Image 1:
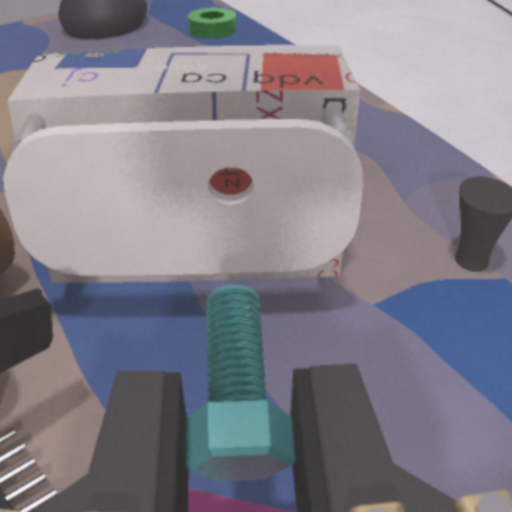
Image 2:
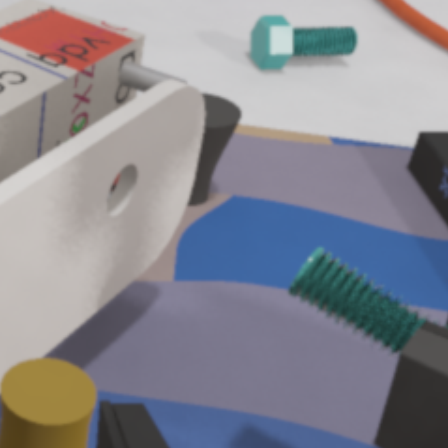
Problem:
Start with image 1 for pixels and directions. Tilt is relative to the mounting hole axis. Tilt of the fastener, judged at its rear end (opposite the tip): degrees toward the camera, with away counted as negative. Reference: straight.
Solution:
-12°
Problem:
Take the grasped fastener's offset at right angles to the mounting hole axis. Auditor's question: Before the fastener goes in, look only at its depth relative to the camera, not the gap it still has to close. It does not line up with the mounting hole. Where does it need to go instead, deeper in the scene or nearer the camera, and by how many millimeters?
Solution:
Nearer the camera, 1 mm
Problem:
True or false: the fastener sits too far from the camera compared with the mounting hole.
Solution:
True
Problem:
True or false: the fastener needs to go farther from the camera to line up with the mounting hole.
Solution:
False
